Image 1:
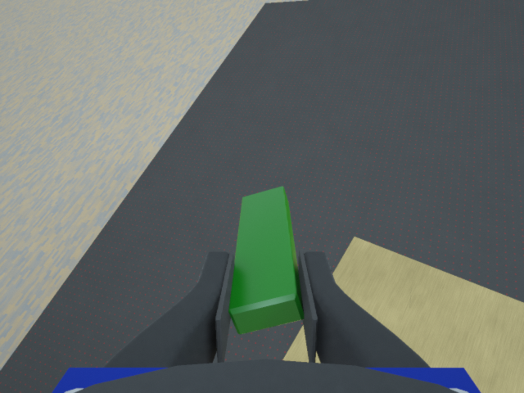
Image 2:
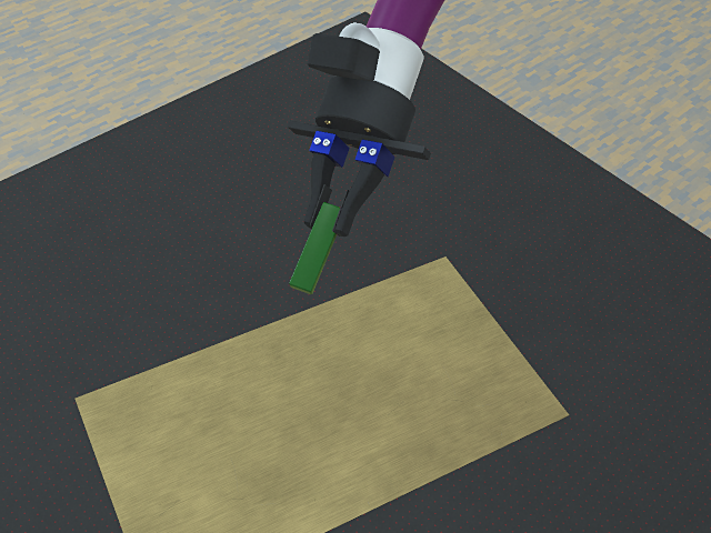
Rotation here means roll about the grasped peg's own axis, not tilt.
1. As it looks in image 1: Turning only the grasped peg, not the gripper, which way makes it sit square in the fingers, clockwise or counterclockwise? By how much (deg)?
Clockwise, 17°
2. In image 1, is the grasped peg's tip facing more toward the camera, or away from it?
Away
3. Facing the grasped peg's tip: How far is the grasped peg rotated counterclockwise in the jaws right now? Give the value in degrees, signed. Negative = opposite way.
-17
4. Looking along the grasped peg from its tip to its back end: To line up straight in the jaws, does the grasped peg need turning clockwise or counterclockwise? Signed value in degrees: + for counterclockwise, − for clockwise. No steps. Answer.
17
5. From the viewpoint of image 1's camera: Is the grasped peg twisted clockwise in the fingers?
No
